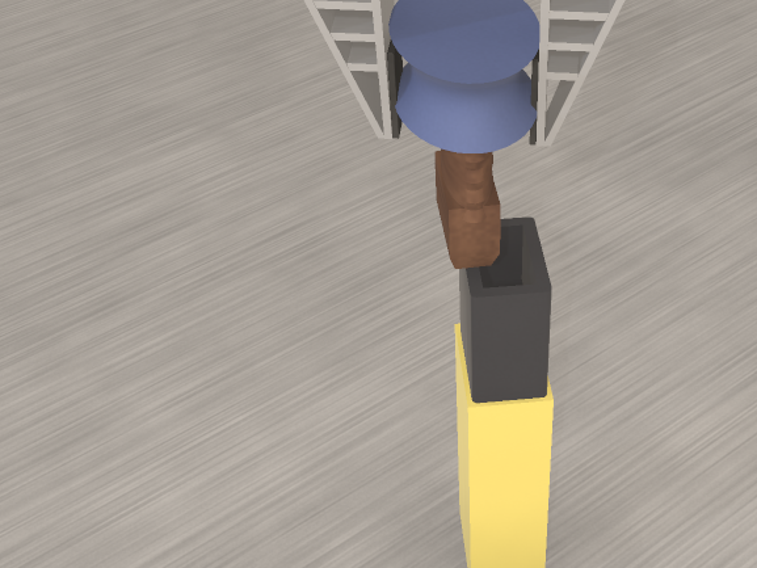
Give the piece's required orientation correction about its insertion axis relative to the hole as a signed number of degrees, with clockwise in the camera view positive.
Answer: 3°
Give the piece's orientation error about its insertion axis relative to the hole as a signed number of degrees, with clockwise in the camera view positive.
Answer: -3°
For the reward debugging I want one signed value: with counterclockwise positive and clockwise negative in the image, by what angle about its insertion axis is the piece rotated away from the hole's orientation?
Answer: 3°
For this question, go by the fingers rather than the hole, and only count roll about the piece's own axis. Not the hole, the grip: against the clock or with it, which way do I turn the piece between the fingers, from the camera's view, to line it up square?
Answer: with
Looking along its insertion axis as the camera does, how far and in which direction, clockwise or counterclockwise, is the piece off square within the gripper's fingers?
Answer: It's 14° counterclockwise off square in the fingers.
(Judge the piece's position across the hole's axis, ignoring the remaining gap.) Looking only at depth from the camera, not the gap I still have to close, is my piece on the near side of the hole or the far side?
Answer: It's on the far side.
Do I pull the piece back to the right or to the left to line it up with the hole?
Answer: right
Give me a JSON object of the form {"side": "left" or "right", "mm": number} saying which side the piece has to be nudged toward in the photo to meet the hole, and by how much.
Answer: {"side": "right", "mm": 8}
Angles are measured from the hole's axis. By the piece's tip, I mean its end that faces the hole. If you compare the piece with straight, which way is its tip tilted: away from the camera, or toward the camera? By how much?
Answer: Away from the camera, 3 degrees
